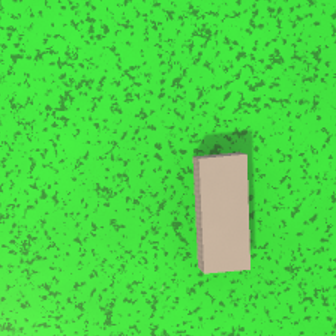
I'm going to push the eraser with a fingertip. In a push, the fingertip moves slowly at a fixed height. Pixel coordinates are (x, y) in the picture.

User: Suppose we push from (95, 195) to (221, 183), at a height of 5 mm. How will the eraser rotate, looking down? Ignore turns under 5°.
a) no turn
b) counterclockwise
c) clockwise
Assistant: c
